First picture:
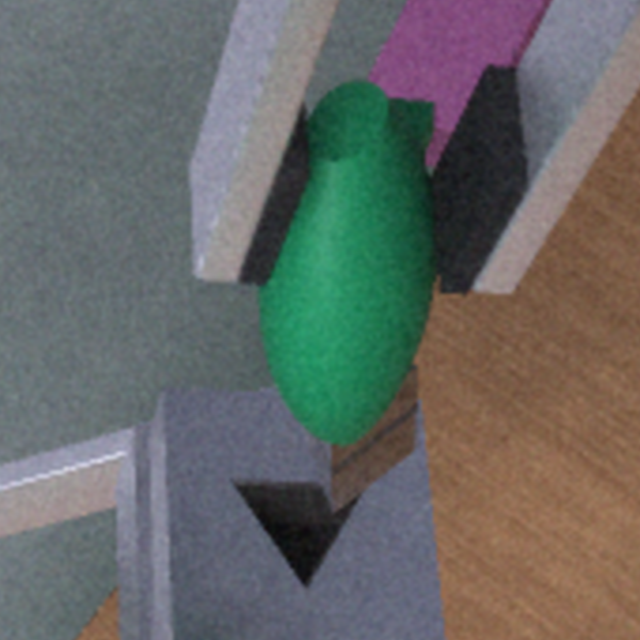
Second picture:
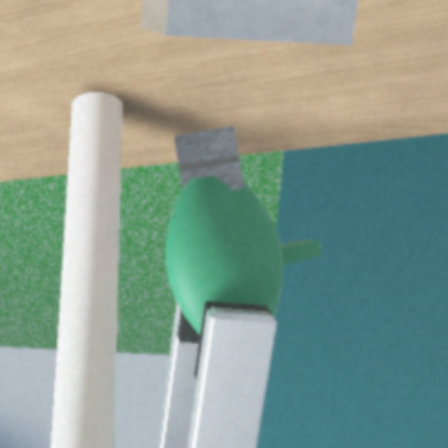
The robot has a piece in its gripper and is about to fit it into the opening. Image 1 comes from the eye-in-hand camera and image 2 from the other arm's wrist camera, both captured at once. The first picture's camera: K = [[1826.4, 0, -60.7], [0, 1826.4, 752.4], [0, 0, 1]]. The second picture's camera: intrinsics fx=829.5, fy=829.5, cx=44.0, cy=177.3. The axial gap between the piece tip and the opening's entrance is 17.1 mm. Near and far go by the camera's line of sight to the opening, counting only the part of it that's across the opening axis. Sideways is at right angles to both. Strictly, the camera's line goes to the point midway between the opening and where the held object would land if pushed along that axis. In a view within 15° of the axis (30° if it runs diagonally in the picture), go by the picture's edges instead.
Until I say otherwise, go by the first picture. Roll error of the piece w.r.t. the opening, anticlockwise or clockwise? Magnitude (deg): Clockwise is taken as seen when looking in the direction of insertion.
clockwise, 20°
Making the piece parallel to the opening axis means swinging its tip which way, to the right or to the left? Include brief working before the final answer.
Tip at x=350, y=467
30 mm back along its center line: x=347, y=207
If it were straight, that would be at x=454, y=265
The difference has a component of 121.9 px to the left
At about 12.96 px/mm, that's 121.9 / 12.96 = 9.4 mm
Its tail end leans asin(9.4 / 30) = 18° that way, so its tip points to the right
Answer: left
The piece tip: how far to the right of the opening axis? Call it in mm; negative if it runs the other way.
+2.0
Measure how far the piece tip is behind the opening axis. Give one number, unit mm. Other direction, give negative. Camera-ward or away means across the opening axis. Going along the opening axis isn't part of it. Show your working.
The first picture: tip at x=350, y=467, opening at x=301, y=517
The second picture: tip at x=202, y=131, opening at x=237, y=35
Let g be the gap along the axis, d the offset away from the first picture's camera, and s the offset to the right in the first picture
s ≈ 2.0 mm
In the first picture it looks 6.0 mm out along the axis: 0.54 g + 0.84 d - 0.01 s = 6.0
In the second picture it looks 17.1 mm out along the axis: 1.0 g - 0.03 d - 0.03 s = 17.1
Solving: g = 17.0 mm, d = -3.8 mm
Answer: -3.8
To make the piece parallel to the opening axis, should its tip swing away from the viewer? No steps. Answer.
yes
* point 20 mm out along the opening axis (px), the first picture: x=354, y=410
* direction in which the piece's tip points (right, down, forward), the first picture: [0.19, 0.55, 0.81]
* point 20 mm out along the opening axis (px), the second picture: x=225, y=148
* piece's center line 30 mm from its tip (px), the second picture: x=231, y=299
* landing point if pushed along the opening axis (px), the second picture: x=212, y=33
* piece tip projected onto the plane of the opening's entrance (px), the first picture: x=304, y=555
